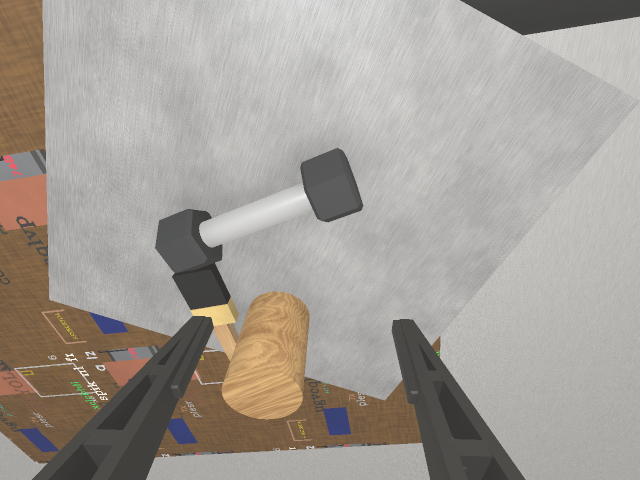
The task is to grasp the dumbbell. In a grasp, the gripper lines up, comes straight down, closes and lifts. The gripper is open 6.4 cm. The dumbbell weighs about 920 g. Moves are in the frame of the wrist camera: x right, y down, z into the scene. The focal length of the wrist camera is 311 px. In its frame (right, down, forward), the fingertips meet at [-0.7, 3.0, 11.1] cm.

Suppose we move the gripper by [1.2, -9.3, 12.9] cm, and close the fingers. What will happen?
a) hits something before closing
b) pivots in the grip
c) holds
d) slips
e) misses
d
